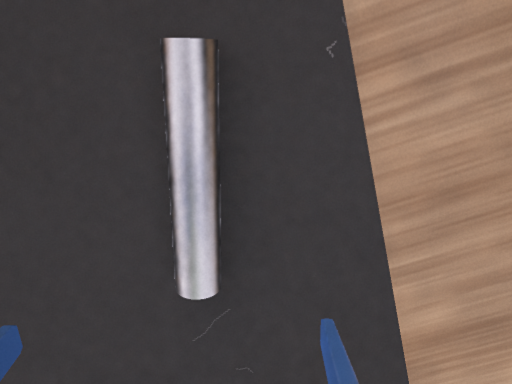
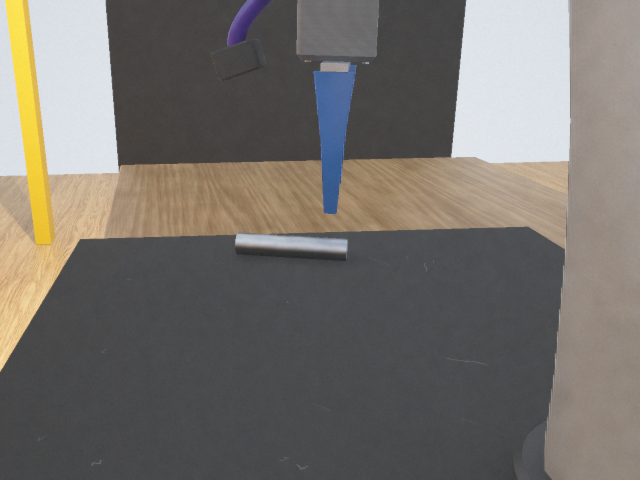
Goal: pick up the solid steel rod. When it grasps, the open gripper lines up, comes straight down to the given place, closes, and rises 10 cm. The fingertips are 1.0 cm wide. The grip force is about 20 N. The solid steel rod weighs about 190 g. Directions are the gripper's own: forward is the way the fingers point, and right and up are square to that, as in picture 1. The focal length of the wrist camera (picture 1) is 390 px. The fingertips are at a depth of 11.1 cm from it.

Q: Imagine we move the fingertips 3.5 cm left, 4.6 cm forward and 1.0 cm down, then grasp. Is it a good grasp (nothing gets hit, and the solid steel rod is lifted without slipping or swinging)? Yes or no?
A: No

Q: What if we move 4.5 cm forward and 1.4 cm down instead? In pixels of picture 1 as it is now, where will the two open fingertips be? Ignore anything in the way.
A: [91, 288] and [302, 284]

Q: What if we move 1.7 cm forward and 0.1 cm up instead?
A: [48, 299] and [312, 293]
